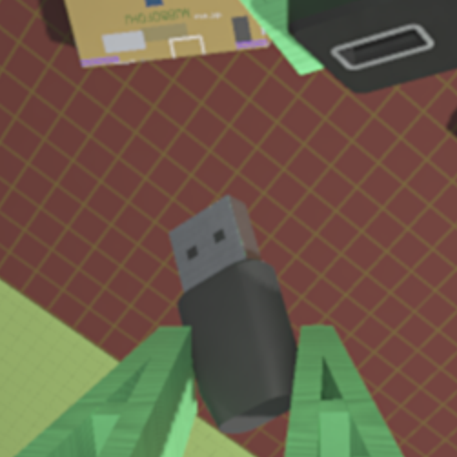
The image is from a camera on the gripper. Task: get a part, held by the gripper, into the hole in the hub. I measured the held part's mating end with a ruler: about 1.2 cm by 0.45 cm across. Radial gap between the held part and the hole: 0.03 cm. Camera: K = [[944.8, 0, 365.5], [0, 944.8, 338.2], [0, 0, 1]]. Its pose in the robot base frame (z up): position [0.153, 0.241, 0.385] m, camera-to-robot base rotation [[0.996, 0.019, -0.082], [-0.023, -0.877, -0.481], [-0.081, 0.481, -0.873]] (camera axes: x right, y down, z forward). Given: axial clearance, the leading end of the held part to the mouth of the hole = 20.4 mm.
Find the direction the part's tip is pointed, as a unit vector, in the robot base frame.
[-0.34, 0.59, -0.73]

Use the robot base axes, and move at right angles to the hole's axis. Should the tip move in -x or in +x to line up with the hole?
+x

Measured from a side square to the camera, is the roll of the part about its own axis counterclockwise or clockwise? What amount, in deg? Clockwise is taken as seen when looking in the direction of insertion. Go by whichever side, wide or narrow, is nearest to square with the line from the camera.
Counterclockwise, 32°

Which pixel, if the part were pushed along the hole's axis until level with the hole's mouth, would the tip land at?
[210, 96]

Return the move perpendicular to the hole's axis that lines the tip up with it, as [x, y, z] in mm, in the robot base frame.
[27.9, 8.9, 7.4]

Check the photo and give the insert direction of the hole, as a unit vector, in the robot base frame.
[-0.05, 0.73, -0.68]

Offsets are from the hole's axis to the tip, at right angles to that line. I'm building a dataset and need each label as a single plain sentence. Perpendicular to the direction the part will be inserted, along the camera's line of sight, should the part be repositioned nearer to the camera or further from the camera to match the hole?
It should be repositioned nearer to the camera.

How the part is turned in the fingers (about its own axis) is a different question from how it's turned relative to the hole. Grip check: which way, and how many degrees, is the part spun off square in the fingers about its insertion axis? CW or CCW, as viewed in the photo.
CCW 32°

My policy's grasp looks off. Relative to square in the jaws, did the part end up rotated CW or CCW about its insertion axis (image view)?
CCW

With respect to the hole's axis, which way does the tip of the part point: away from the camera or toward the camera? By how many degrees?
Away, 10°

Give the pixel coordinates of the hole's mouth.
[382, 47]

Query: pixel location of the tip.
[206, 217]

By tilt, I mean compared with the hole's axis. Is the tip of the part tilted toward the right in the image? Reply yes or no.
no

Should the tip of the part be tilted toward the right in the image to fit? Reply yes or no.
yes

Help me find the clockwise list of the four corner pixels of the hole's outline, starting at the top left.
[335, 50], [414, 26], [429, 44], [352, 66]

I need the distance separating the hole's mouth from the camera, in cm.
14.3 cm
